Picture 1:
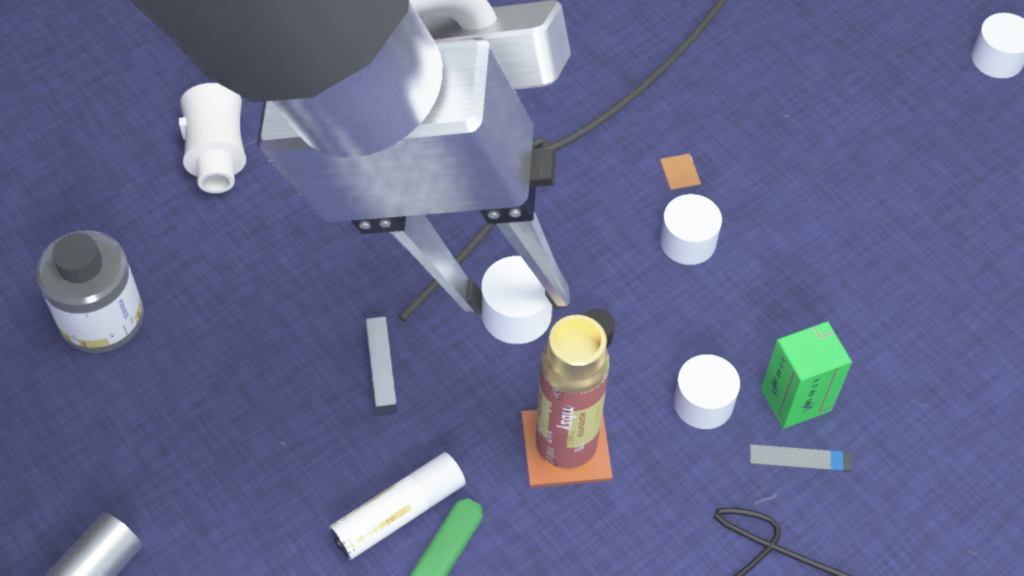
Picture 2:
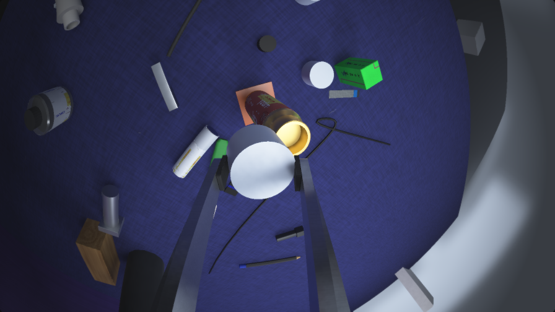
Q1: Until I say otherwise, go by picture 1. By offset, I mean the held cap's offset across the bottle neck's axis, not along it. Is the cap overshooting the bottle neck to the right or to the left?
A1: left
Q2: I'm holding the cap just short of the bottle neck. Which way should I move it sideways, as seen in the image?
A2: Right.
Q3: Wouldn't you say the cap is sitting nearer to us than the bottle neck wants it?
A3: No
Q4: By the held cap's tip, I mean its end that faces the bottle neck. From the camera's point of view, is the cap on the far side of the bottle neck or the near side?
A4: The far side
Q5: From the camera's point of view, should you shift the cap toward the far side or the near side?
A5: The near side
